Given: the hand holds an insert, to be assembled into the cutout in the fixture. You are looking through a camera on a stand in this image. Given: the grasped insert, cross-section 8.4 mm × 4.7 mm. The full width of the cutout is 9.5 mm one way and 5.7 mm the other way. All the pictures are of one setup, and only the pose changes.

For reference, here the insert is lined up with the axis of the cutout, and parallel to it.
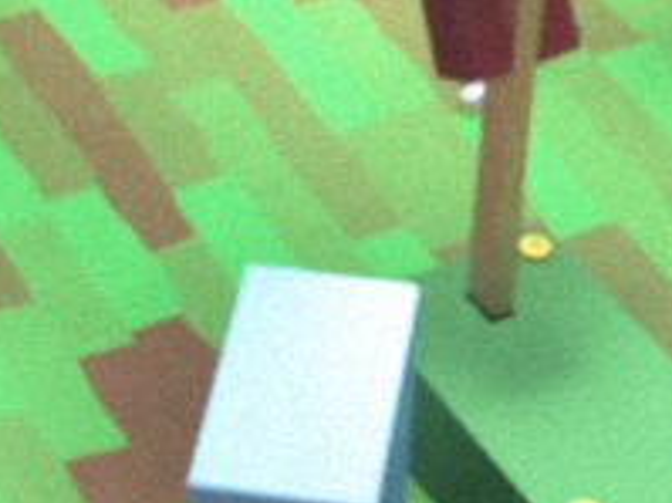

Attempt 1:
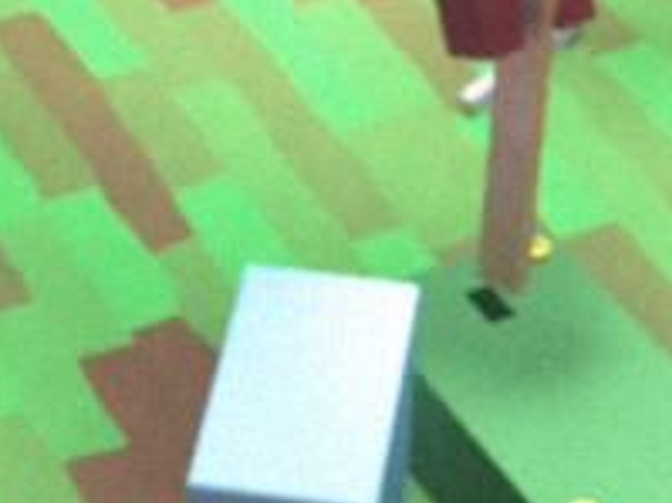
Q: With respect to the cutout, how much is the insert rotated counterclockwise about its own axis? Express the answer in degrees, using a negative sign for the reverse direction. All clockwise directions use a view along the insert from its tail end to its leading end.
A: 23

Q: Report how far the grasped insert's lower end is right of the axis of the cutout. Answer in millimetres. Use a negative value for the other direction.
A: 2.0

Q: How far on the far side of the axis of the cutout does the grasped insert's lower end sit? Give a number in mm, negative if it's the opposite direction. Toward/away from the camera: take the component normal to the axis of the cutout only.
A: 1.2

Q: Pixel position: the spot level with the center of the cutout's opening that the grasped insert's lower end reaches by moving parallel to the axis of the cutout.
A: (501, 300)

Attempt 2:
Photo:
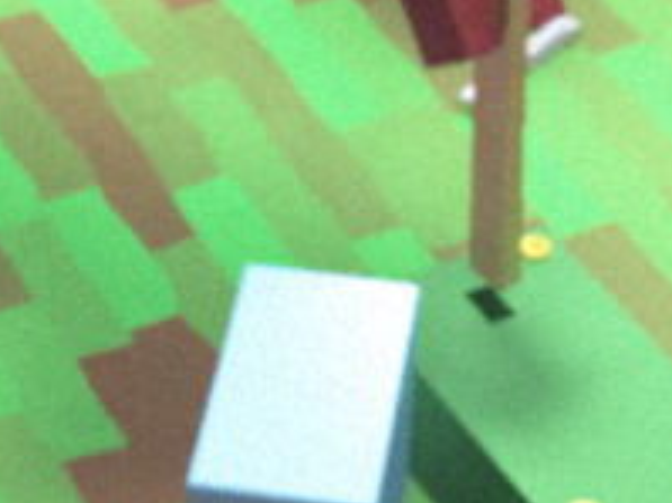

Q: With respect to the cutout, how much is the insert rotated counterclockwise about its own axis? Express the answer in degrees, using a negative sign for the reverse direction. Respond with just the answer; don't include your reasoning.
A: 11

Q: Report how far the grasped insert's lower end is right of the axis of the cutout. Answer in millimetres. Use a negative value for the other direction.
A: 0.5

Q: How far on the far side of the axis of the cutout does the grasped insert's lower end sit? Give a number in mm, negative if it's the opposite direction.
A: -2.3

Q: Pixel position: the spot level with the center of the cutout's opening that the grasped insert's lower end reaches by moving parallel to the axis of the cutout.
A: (492, 312)

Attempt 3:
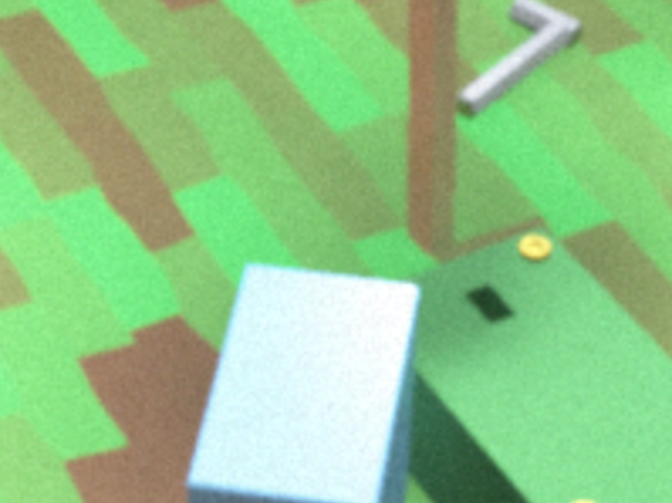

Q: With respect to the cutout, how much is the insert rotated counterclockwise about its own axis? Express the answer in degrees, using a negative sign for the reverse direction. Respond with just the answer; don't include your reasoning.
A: 0

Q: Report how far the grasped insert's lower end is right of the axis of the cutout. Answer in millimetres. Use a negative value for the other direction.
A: -11.4

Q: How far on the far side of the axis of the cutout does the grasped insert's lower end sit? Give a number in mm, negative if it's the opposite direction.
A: 1.7

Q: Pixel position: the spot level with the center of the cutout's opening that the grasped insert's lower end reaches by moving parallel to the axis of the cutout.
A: (427, 292)

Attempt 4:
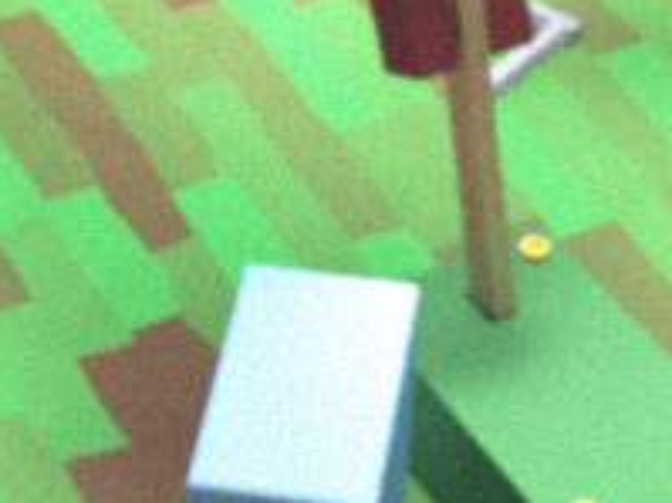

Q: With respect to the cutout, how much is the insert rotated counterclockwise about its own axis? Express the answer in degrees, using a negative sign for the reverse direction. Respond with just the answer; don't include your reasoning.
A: -1

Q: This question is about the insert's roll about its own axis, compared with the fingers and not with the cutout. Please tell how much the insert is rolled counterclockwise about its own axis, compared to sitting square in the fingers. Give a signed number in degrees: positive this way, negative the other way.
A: -1

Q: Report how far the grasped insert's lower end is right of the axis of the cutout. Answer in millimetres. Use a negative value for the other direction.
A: 0.9

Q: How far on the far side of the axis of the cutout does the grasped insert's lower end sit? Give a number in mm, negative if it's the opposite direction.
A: -1.3

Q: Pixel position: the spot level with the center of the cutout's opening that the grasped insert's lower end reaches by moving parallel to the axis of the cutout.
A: (494, 309)
